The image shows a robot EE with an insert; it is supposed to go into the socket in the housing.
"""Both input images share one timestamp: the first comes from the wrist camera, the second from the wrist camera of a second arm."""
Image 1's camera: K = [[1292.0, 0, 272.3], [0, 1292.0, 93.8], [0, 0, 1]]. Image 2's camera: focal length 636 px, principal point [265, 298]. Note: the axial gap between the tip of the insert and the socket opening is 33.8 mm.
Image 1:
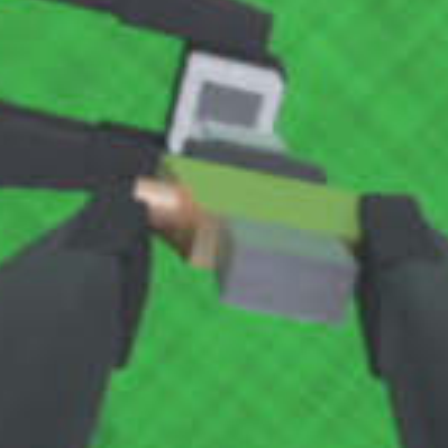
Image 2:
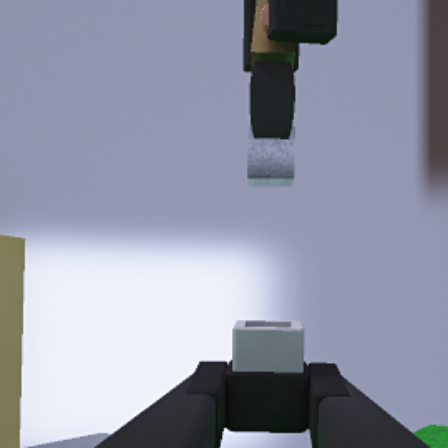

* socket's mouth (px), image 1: [226, 118]
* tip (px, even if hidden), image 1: [232, 161]
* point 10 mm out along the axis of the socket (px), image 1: [227, 129]
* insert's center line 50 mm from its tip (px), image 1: [283, 271]
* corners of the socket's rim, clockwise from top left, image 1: [202, 79], [265, 94], [249, 156], [186, 141]
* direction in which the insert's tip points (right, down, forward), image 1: [-0.14, -0.19, 0.97]
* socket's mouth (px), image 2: [268, 324]
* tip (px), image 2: [270, 182]
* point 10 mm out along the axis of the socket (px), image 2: [269, 282]
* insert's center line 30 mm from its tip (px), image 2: [272, 56]
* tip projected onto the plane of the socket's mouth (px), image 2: [267, 324]
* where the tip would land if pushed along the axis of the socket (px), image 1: [226, 117]
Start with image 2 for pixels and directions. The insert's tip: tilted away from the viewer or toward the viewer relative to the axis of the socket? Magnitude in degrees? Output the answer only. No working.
toward, 5.0 degrees
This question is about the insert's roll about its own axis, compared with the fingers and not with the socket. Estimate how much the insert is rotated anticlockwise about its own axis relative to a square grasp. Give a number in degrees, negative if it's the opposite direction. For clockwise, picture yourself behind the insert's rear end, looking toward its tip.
-11.5
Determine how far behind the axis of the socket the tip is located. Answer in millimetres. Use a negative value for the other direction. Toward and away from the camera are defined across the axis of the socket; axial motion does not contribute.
0
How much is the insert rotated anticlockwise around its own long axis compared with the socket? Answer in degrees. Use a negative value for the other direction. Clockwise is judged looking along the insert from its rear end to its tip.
0.4
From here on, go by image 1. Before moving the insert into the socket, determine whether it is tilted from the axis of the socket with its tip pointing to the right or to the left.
left
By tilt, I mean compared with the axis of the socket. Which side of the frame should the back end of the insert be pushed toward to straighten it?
Left
